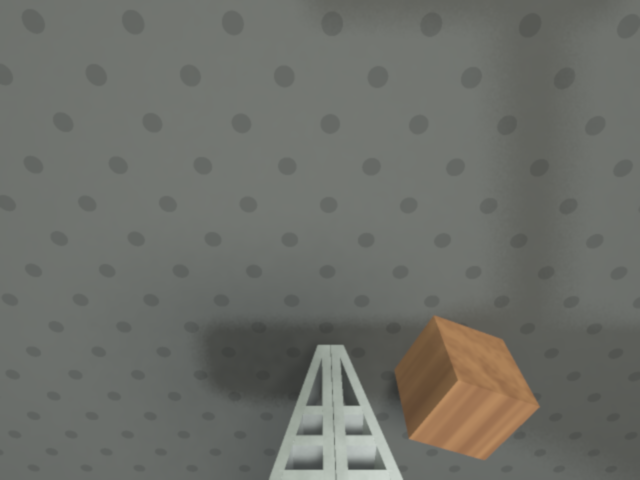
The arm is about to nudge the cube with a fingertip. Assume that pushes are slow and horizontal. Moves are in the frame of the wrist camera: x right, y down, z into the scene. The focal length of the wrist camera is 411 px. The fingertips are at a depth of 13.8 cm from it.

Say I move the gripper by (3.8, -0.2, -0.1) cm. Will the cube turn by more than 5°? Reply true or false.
true

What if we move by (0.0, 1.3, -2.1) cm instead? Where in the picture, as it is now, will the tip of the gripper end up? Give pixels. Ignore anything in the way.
(332, 424)
